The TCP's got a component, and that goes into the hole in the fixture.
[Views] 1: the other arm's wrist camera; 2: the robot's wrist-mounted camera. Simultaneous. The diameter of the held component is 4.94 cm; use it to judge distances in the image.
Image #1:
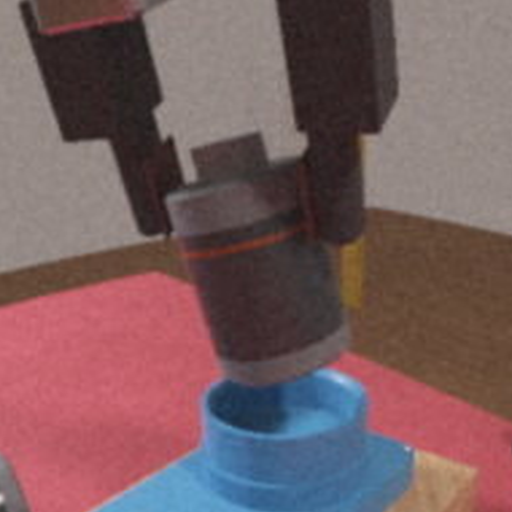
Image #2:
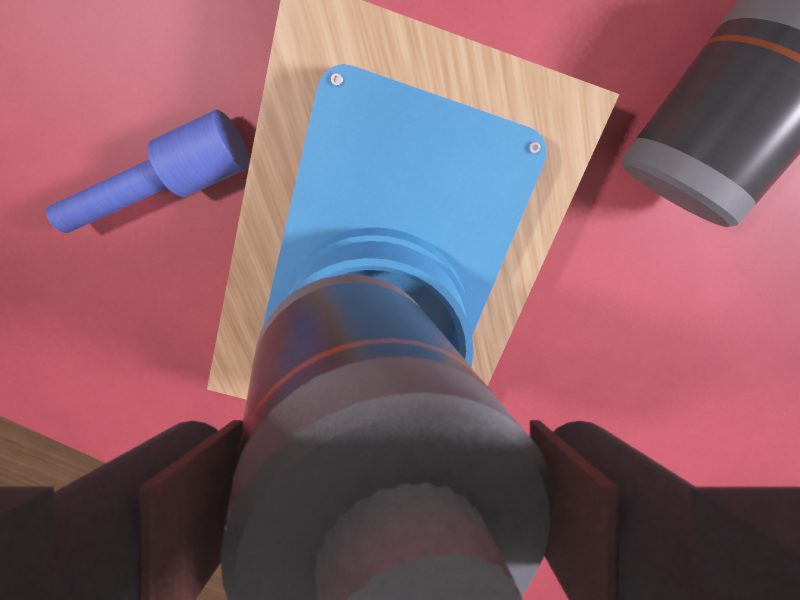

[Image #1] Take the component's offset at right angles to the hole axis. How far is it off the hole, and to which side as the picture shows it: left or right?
1.0 mm to the right
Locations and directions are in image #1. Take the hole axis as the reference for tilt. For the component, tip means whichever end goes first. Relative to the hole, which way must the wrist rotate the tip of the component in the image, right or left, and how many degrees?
Left, 14 degrees
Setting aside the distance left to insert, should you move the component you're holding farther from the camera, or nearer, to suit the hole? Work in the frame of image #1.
Farther
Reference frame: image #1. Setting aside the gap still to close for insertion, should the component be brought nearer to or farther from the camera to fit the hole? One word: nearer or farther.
farther
